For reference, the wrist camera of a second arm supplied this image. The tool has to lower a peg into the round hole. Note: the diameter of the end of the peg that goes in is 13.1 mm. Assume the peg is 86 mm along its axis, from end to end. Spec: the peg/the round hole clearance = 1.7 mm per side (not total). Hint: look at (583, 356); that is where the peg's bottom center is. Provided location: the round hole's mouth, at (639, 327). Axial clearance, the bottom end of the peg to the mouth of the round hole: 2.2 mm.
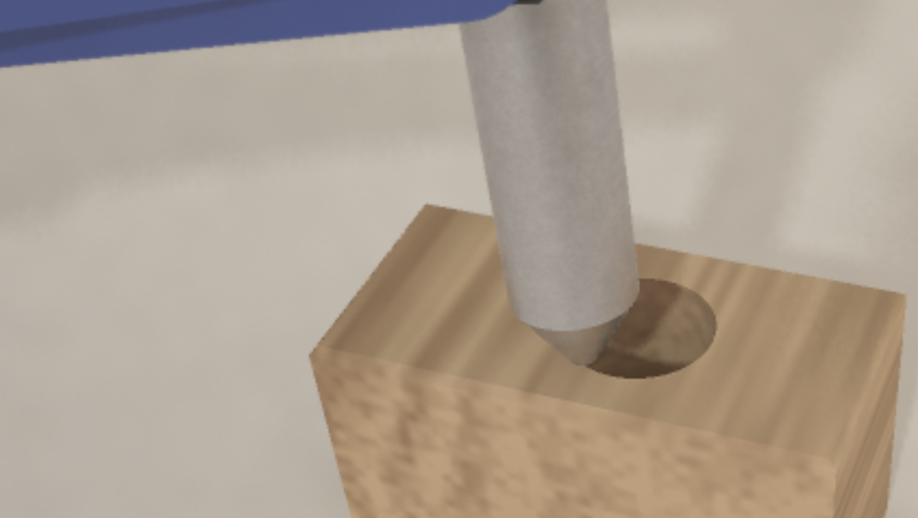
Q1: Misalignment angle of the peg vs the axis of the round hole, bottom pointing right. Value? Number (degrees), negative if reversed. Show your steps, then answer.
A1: Bottom at (583, 356)
30 mm back along its center line: (544, 87)
If it were straight, that would be at (558, 101)
The difference has a component of 13.6 px left
At about 11.17 px/mm, that's 13.6 / 11.17 = 1.2 mm
Its rear end leans asin(1.2 / 30) = 2° that way, so its bottom points right
Answer: +2
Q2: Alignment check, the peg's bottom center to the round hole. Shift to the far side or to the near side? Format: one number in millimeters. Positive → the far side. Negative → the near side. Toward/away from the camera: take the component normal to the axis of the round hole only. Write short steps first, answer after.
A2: Bottom at (583, 356), round hole at (639, 327)
Gap along the axis ≈ 2.2 mm
Pushed straight in, it lands at (584, 372)
Its miss has a component of 40.8 px to the near side
Scale that way ≈ 6.24 px/mm
Offset = 40.8 / 6.24 = 6.5 mm
Answer: +6.5
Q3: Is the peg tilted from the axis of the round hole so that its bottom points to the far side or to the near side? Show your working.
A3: Bottom at (583, 356)
30 mm back along its center line: (544, 87)
If it were straight, that would be at (558, 101)
The difference has a component of 16.1 px to the far side
At about 6.02 px/mm, that's 16.1 / 6.02 = 2.7 mm
Its rear end leans asin(2.7 / 30) = 5° that way, so its bottom points to the near side
Answer: near side
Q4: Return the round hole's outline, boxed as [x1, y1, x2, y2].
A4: [562, 278, 716, 378]
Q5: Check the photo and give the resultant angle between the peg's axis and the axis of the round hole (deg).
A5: 6
